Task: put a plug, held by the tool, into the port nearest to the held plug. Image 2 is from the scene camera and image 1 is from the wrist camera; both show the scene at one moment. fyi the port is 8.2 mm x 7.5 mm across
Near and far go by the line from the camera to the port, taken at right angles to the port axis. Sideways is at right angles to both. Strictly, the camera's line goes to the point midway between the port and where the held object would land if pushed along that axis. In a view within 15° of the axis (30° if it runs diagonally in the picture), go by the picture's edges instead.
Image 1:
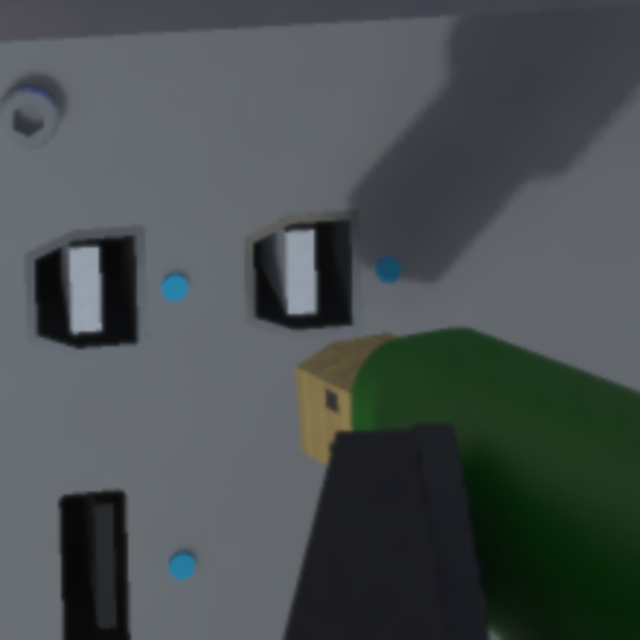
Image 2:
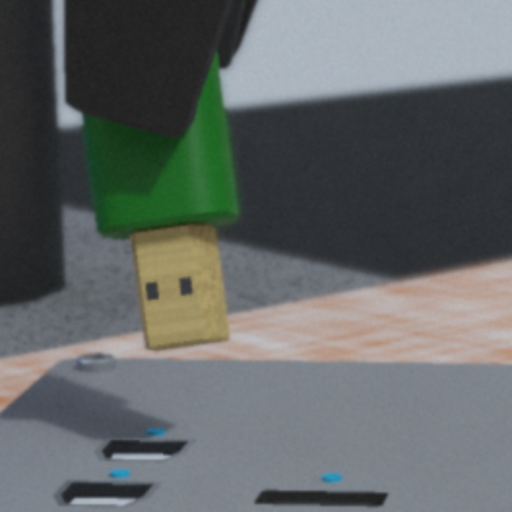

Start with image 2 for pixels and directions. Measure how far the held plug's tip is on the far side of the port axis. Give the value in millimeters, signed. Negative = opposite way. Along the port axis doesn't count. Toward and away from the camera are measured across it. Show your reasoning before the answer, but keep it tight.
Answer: Image 2: tip at (184, 345), port at (142, 450)
Image 1: tip at (344, 398), port at (303, 276)
Let g be the gap along the axis, d the offset away from image 2's camera, and s the offset to the right in image 2
s ≈ 4.8 mm
In image 2 it looks 10.5 mm out along the axis: 0.97 g + 0.26 d = 10.5
In image 1 it looks -1.9 mm across the axis (right is positive): 0.96 d - 0.27 s = -1.9
Solving: g = 11.0 mm, d = -0.6 mm
Answer: -0.6
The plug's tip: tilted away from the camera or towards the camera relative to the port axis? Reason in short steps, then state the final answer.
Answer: If it were straight, the plug would be seen about 77° from end-on
It's seen about 93° from end-on
Its back end leans 93 - 77 = 16° away from the camera, so its tip points towards the camera
Answer: Towards
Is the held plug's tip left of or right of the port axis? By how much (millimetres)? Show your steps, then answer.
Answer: Tip at (184, 345), port at (142, 450)
Gap along the axis ≈ 11.0 mm
Pushed straight in, it lands at (188, 449)
Its miss has a component of 46.8 px right
Scale that way ≈ 9.73 px/mm
Offset = 46.8 / 9.73 = 4.8 mm
Answer: Right, 4.8 mm
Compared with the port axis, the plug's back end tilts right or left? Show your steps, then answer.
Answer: Tip at (184, 345)
20 mm back along its center line: (158, 151)
If it were straight, that would be at (177, 150)
The difference has a component of 18.3 px left
At about 9.92 px/mm, that's 18.3 / 9.92 = 1.8 mm
Its back end leans asin(1.8 / 20) = 5° that way, so its tip points right
Answer: Left
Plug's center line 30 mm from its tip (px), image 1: (597, 528)
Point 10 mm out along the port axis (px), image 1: (332, 325)
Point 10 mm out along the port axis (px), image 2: (138, 355)
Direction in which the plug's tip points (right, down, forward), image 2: [0.13, 0.99, 0.00]
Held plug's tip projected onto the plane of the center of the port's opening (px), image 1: (310, 338)
